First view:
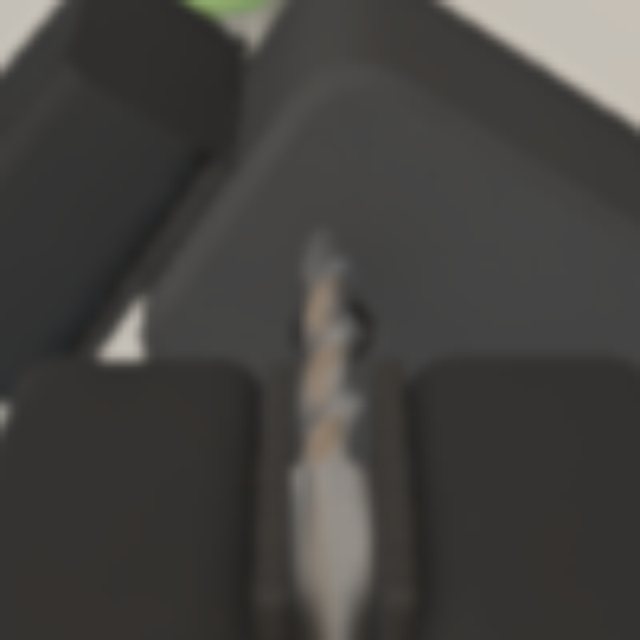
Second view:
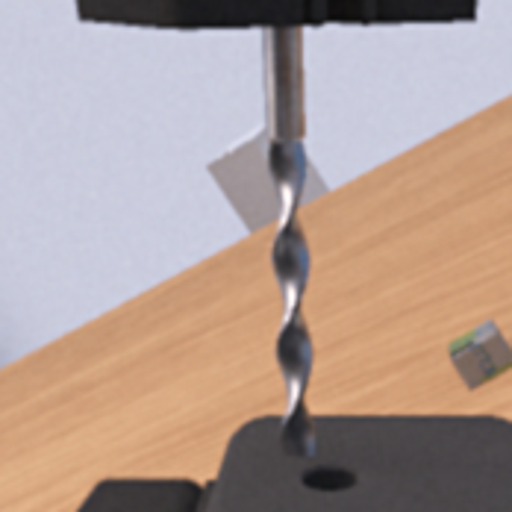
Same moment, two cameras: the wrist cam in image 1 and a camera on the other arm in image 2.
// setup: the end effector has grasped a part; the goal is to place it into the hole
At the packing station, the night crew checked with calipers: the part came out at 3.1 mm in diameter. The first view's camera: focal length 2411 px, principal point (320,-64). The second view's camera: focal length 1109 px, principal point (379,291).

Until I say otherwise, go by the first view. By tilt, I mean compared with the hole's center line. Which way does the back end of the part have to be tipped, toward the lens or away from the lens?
Away from the lens
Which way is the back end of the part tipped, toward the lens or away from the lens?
Toward the lens
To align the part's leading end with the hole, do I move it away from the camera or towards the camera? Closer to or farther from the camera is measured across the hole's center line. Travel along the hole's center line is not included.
Away
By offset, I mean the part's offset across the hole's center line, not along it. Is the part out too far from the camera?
No
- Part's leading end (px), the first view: (333,251)
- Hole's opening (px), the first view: (334,335)
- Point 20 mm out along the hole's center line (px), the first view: (336,530)
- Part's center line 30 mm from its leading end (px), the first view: (335,534)
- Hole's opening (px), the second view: (330,477)
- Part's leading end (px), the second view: (298,453)
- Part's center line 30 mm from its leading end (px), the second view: (284,90)
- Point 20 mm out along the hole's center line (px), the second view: (327,233)
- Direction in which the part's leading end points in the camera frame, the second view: [0.02, 0.97, 0.25]
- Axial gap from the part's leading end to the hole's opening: 0.2 mm
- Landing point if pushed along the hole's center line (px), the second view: (298,455)
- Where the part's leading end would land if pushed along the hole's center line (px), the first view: (333,250)
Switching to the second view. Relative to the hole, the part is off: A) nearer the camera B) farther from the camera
B
